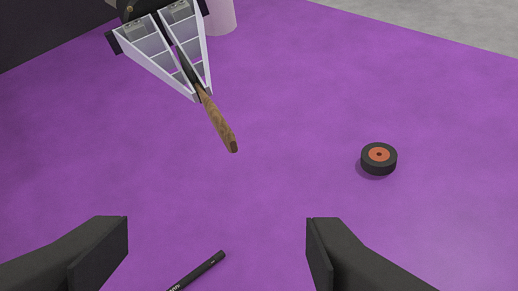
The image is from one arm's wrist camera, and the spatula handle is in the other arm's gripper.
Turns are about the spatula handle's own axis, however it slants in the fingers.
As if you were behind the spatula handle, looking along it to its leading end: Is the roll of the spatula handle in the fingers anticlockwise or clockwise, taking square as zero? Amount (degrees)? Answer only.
4° anticlockwise

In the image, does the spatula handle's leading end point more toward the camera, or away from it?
Toward

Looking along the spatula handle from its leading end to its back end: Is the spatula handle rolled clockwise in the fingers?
Yes

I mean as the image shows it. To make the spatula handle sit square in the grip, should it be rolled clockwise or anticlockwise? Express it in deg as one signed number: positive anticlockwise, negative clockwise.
+4
